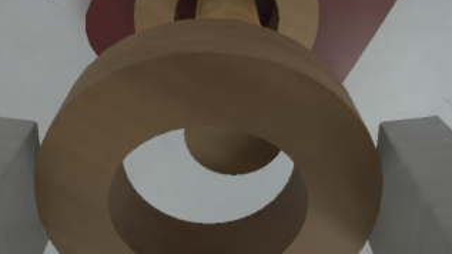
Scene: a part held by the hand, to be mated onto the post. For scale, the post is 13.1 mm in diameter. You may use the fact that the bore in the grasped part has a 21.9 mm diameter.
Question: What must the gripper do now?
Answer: Shift the part 3.5 mm to the right. Then push it straight on.
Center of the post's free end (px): (235, 134)
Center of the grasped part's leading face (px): (208, 158)
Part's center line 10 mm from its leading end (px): (207, 202)
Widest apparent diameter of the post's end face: 102 px
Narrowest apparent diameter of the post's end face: 85 px
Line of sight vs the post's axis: 29 degrees
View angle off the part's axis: 32 degrees
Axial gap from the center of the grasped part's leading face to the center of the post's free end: 1.8 mm
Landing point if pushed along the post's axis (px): (208, 151)
